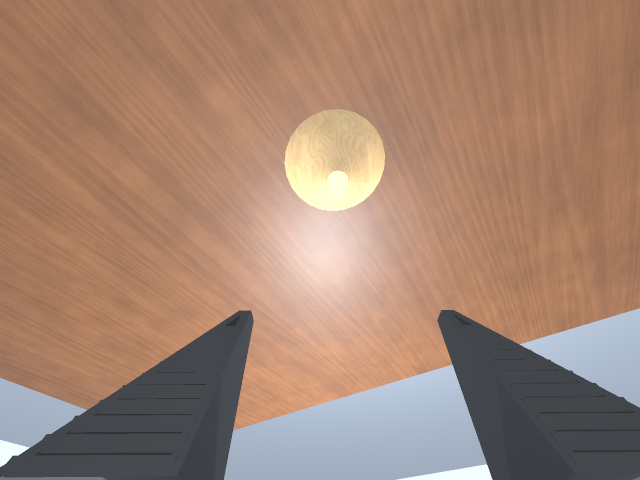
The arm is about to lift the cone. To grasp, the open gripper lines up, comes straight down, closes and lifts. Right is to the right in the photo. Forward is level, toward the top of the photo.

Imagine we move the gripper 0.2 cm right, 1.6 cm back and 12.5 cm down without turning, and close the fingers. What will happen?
The fingers miss it, and close on air.

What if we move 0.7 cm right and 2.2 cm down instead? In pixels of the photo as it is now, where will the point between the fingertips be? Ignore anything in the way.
(356, 274)

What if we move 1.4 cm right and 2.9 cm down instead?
(369, 265)

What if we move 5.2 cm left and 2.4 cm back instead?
(220, 353)

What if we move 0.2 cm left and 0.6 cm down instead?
(340, 302)

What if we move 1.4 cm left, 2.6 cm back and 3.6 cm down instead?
(312, 293)

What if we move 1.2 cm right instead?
(377, 315)

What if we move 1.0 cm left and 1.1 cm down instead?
(318, 294)

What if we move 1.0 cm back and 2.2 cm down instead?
(340, 290)
